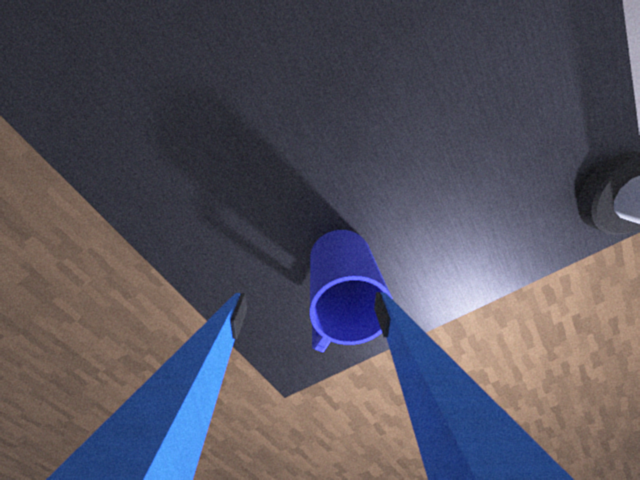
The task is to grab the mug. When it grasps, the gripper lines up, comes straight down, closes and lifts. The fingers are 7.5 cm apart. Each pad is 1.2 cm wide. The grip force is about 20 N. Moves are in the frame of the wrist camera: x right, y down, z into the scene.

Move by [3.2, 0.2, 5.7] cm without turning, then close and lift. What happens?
The fingers miss it, and close on air.

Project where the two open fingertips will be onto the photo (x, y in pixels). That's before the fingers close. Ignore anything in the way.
[306, 287] and [400, 286]

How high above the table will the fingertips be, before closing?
11.3 cm

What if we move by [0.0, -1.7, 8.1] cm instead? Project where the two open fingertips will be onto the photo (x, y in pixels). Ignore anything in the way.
[271, 260] and [356, 260]

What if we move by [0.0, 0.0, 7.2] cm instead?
[269, 282] and [357, 281]

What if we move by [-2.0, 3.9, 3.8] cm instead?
[232, 343] and [336, 342]

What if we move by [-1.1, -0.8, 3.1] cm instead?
[242, 280] and [350, 279]

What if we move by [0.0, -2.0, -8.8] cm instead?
[154, 301] and [440, 299]

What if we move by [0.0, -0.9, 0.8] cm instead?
[249, 283] and [372, 282]

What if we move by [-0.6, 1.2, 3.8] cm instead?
[252, 305] and [356, 305]

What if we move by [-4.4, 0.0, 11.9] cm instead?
[234, 275] and [308, 274]
